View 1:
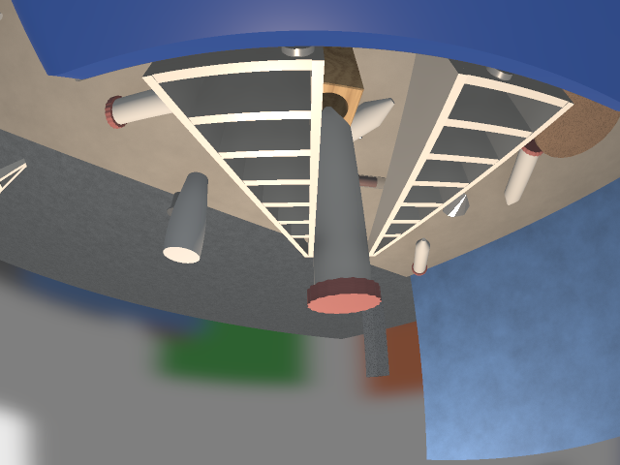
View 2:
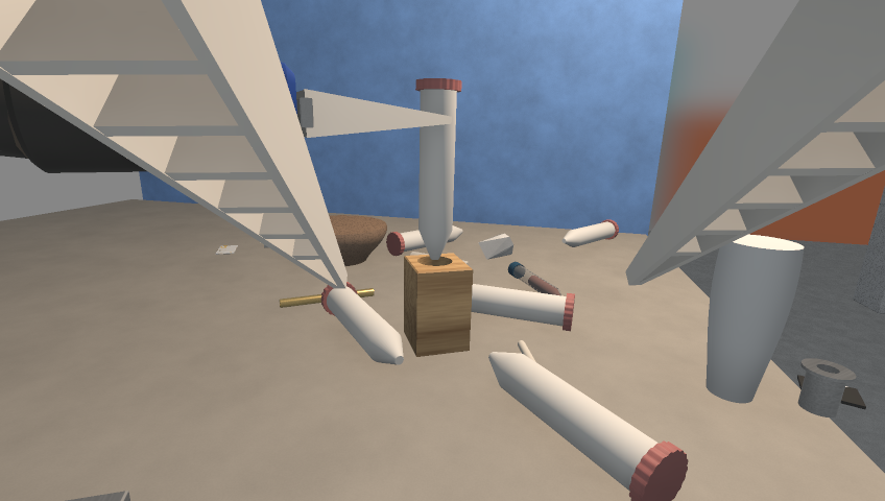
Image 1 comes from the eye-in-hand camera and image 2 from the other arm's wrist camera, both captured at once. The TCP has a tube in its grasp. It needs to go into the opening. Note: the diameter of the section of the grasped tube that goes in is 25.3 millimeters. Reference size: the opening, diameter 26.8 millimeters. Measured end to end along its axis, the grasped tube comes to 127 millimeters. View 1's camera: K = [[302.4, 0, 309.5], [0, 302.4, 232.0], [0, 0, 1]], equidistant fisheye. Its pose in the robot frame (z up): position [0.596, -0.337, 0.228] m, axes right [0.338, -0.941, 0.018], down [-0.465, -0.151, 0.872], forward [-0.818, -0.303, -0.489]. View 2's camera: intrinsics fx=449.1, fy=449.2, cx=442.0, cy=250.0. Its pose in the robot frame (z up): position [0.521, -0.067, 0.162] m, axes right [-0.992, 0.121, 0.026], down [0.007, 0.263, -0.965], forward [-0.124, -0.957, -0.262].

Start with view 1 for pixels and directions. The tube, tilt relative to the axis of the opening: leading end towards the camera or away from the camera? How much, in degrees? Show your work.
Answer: Leading end at (328, 110)
50 mm back along its center line: (333, 165)
If it were straight, that would be at (333, 165)
The difference has a component of 0.0 px away from the camera
At about 1.2 px/mm, that's 0.0 / 1.2 = 0.0 mm
Its rear end leans asin(0.0 / 50) = 0° that way
Answer: 0°
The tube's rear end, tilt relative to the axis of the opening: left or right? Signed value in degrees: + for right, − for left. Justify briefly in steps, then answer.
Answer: Leading end at (328, 110)
50 mm back along its center line: (333, 165)
If it were straight, that would be at (333, 165)
The difference has a component of 0.3 px right
At about 1.82 px/mm, that's 0.3 / 1.82 = 0.2 mm
Its rear end leans asin(0.2 / 50) = 0° that way
Answer: 0
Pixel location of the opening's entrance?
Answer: (328, 108)
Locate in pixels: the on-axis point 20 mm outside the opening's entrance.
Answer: (330, 128)
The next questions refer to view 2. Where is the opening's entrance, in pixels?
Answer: (434, 260)
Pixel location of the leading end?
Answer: (434, 258)
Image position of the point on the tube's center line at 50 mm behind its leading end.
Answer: (436, 193)
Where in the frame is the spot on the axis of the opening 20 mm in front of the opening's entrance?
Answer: (435, 235)
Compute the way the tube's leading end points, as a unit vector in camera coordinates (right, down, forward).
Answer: [-0.03, 0.97, 0.26]
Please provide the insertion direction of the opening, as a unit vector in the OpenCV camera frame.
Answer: [-0.03, 0.96, 0.26]
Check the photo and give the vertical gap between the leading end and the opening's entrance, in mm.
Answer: 1.5 mm
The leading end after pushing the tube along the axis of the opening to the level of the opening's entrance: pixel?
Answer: (434, 260)
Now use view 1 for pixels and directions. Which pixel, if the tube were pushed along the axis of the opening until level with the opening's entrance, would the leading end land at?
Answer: (328, 108)
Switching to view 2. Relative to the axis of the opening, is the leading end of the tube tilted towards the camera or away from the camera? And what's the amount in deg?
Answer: 0°
